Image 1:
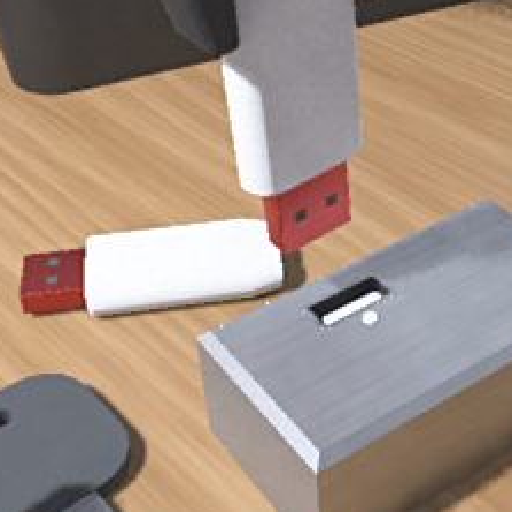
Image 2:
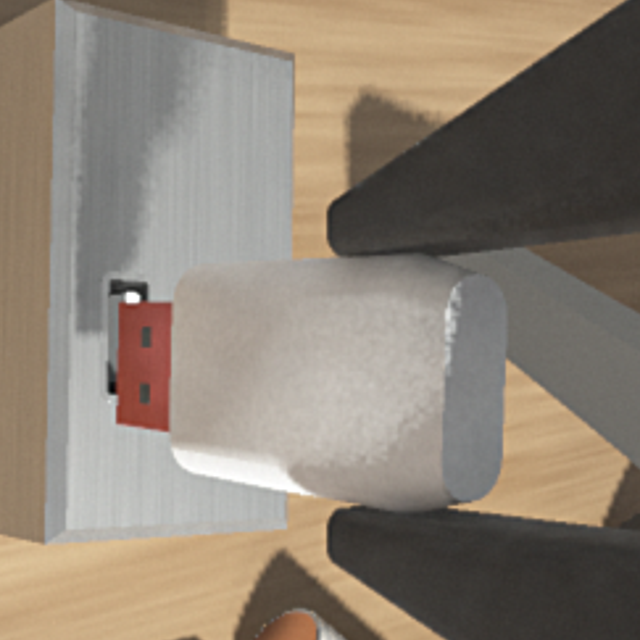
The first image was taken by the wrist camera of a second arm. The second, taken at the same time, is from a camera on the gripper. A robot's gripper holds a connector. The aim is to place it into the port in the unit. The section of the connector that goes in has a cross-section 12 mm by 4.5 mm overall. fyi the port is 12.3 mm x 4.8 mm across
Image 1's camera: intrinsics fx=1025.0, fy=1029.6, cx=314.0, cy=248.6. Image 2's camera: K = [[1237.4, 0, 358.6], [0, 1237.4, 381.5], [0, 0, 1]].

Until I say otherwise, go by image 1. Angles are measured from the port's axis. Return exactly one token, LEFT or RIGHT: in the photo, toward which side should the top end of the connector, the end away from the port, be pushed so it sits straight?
RIGHT

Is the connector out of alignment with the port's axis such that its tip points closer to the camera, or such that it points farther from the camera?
Farther

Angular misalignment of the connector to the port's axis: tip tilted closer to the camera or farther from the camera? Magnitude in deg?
2 degrees farther

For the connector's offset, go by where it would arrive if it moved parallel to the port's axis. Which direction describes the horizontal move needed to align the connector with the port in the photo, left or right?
Right

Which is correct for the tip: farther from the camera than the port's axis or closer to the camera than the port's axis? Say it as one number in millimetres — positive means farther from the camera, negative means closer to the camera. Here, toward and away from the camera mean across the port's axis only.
2

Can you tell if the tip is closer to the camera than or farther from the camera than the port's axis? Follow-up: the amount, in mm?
2 mm farther
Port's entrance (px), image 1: (349, 300)
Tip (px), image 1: (310, 231)
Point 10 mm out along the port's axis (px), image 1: (348, 247)
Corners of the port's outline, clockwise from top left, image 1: (306, 308), (372, 275), (391, 292), (324, 325)
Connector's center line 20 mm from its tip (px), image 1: (297, 115)
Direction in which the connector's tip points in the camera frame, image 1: [0.08, 0.76, 0.65]
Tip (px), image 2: (136, 363)
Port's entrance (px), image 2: (127, 337)
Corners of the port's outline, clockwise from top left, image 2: (108, 278), (148, 282), (146, 395), (106, 394)
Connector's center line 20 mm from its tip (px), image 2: (252, 372)
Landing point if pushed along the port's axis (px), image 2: (84, 365)
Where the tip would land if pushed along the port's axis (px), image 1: (312, 290)

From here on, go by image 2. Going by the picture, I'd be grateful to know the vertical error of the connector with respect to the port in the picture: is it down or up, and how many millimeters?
Down, 3 mm

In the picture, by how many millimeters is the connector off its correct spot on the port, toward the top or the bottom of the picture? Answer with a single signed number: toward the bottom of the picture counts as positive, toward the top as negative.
+3 mm
